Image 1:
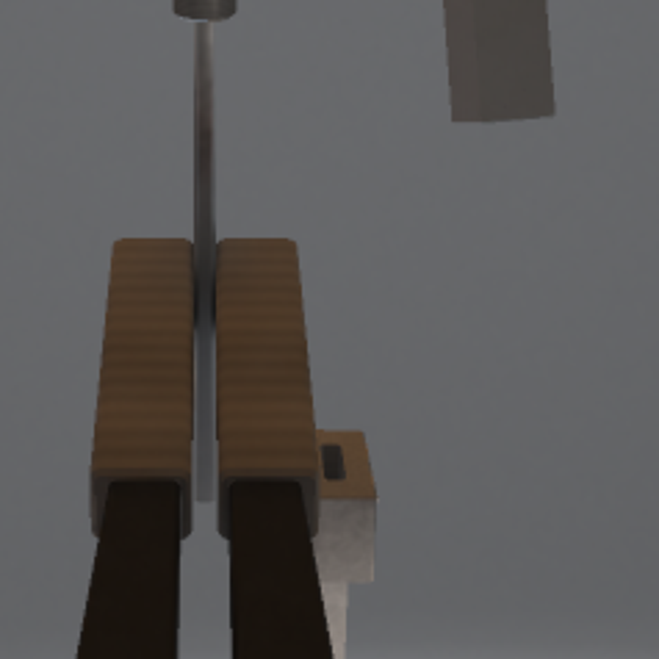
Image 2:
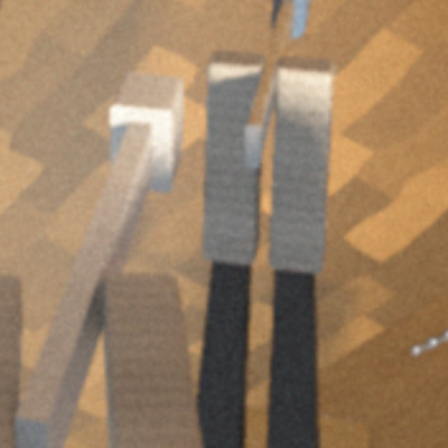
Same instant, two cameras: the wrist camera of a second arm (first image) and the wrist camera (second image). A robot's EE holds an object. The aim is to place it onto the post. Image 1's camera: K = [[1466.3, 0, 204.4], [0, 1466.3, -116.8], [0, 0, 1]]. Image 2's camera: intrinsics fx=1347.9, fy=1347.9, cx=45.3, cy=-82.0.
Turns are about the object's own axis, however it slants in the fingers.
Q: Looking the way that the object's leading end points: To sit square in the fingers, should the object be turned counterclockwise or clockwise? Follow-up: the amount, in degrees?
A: clockwise, 1°
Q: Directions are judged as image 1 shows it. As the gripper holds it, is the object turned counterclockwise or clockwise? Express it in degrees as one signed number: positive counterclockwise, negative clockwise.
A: -1
